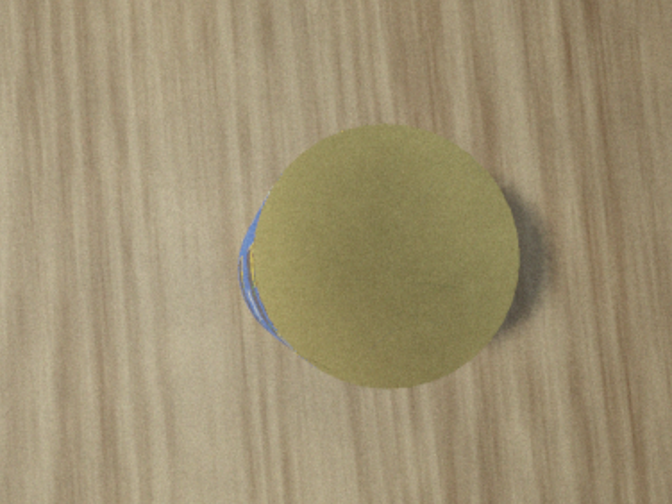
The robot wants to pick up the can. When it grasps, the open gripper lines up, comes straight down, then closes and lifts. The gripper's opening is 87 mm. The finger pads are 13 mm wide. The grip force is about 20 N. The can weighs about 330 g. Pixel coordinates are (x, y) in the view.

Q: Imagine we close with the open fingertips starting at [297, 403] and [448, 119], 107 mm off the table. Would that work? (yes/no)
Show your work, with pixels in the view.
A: Way in: clear.
The fingers overlap it by 15 mm from their tips.
Width at the pads: 65 mm
Once gripped, the pads press on it head-on.
Weight: about 330 g
Center of mass: [342, 263], 1 mm horizontally from the middle of where it's gripped
The pads can hold that.
Answer: yes
